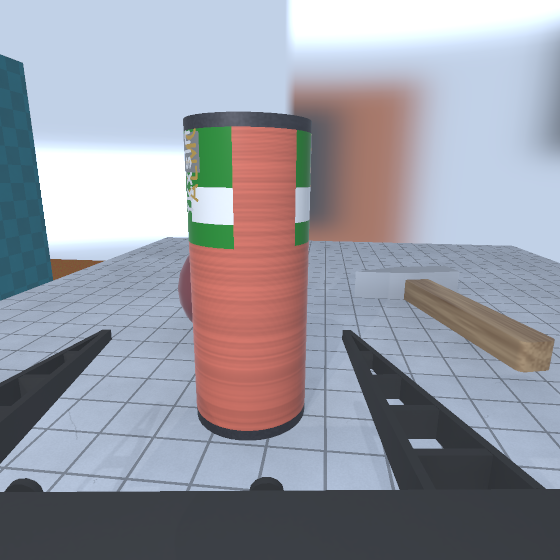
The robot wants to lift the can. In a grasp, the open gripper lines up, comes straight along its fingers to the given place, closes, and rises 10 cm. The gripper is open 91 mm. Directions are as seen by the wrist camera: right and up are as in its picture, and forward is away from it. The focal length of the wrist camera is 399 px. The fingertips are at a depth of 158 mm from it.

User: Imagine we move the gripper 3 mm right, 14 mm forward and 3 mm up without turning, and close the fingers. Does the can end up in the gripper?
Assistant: No
